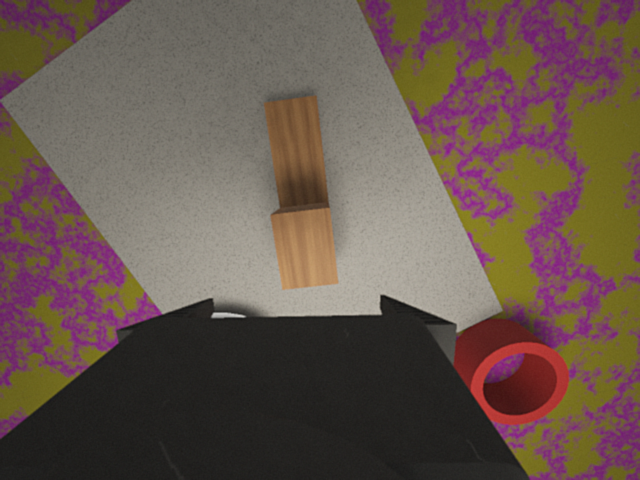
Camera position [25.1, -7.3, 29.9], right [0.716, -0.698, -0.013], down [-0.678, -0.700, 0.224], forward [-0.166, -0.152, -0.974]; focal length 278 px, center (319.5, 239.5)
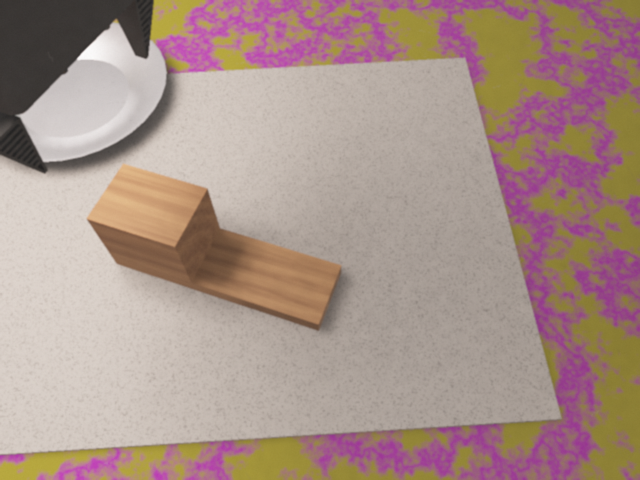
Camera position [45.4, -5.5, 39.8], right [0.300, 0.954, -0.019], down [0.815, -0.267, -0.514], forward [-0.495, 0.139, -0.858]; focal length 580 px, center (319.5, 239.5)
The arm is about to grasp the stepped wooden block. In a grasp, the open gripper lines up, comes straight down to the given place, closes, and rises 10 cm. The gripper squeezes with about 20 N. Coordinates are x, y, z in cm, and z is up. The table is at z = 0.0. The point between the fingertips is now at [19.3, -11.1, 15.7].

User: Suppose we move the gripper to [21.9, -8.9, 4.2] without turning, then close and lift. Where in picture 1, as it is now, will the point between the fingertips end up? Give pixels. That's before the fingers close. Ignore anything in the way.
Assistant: [310, 213]

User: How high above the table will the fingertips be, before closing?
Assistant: 4.2 cm

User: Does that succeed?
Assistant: Yes.

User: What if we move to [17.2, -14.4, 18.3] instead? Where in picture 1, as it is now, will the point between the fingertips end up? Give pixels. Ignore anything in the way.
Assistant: [309, 396]

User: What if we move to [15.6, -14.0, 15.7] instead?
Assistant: [288, 375]
